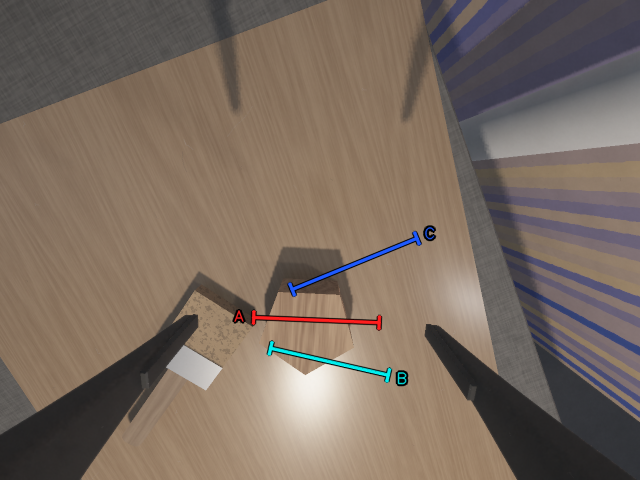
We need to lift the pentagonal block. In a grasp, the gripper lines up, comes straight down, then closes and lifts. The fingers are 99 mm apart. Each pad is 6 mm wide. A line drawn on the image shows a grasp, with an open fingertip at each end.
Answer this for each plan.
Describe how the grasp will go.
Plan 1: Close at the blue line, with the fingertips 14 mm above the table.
A finger hits the pentagonal block on the way in.
